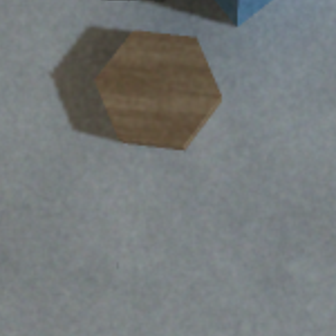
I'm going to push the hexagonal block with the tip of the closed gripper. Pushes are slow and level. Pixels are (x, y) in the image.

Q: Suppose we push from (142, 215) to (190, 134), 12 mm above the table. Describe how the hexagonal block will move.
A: It slides, and turns counterclockwise by about 15° (seen from above).
